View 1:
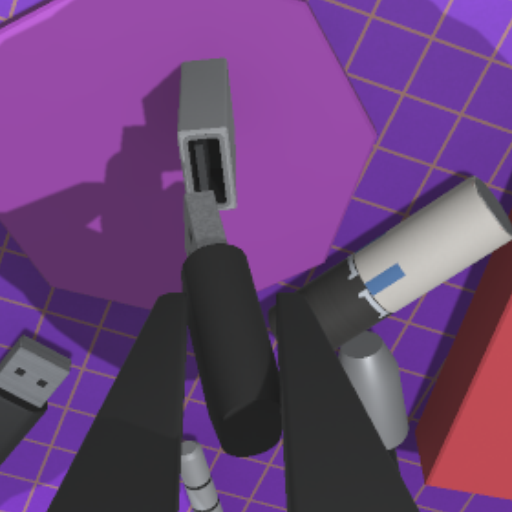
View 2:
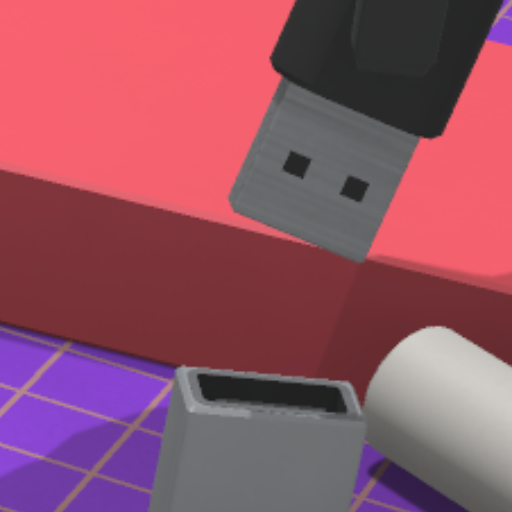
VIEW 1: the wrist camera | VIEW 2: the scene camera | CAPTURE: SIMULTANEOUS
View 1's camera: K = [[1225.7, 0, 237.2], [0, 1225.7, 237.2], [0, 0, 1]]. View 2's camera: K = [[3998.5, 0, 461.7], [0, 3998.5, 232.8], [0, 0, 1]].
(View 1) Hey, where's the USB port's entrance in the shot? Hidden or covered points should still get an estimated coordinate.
(207, 172)

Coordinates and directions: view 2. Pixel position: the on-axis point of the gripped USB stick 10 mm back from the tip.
(343, 124)

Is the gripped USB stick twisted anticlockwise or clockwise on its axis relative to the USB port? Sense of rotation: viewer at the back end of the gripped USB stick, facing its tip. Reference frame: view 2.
Clockwise

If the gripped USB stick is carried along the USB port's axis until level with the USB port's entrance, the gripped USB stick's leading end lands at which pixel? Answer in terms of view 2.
(260, 398)

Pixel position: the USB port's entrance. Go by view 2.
(272, 393)

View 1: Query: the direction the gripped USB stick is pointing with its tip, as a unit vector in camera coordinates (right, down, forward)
[-0.20, -0.73, 0.65]

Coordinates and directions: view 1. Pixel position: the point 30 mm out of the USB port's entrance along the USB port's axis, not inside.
(205, 278)

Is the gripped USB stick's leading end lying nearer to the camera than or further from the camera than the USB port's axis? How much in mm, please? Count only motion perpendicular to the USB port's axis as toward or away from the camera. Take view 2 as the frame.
1.4 mm nearer

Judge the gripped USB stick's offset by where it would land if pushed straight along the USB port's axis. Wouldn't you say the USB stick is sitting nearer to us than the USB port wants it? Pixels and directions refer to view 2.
Yes

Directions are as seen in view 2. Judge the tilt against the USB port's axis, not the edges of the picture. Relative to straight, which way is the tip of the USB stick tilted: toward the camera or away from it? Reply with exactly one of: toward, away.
toward

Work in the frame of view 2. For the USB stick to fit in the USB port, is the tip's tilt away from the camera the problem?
No

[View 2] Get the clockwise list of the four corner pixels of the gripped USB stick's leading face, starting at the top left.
(225, 199), (355, 252), (363, 265), (231, 211)

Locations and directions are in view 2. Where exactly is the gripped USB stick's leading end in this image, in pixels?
(294, 232)

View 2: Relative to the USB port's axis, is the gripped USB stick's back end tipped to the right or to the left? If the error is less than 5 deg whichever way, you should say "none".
Right

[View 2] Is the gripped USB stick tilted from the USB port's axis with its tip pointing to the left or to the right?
Left

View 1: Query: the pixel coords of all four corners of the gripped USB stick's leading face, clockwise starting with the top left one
(183, 192), (213, 188), (212, 242), (184, 246)

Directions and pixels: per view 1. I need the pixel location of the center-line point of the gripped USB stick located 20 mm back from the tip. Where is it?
(224, 319)

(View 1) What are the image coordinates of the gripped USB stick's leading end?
(198, 218)

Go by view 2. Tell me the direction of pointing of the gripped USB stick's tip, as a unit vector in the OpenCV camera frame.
[-0.41, 0.90, 0.15]

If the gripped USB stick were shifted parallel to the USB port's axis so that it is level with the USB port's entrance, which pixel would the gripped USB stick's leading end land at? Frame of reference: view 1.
(199, 166)

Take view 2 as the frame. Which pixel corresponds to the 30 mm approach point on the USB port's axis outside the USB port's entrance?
(338, 71)
